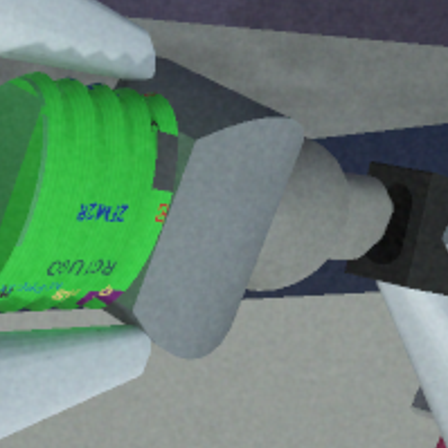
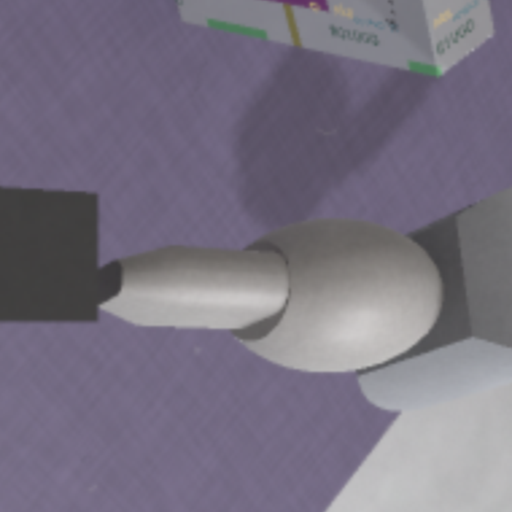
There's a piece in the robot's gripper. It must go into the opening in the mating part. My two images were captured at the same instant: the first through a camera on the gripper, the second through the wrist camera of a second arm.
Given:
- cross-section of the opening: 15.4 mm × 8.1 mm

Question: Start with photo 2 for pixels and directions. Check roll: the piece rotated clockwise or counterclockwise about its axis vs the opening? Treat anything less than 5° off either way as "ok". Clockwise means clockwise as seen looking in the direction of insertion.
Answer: clockwise

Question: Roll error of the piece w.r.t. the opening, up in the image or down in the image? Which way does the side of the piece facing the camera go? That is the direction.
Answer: up

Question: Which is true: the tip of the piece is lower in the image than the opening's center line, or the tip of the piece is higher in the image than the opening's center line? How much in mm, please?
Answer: lower, 2.4 mm

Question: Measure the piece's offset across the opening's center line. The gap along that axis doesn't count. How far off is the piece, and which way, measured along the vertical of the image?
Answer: 2.4 mm toward the bottom

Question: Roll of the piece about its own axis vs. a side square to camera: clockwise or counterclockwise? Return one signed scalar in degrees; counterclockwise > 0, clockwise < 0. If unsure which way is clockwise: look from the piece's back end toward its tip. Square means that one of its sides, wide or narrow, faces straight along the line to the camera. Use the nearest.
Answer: -16

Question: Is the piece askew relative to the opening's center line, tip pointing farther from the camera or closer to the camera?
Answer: farther

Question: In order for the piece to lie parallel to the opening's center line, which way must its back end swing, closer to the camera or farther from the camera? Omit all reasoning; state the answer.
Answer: farther

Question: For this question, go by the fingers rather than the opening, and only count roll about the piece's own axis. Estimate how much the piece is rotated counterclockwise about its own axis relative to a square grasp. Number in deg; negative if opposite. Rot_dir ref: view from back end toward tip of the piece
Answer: -24

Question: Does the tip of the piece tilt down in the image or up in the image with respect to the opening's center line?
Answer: up

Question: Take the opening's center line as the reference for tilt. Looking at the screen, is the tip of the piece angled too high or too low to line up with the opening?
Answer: Too high
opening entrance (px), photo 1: x=388, y=223
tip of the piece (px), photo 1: x=377, y=218
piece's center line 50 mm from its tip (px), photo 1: x=204, y=207
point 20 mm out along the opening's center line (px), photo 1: x=329, y=207
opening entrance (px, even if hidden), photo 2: x=48, y=260
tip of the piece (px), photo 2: x=105, y=283
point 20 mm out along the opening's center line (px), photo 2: x=189, y=265
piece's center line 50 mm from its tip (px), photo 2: x=436, y=301
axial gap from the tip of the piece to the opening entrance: 7.9 mm
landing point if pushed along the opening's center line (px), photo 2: x=48, y=282
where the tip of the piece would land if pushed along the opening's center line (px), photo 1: x=399, y=224
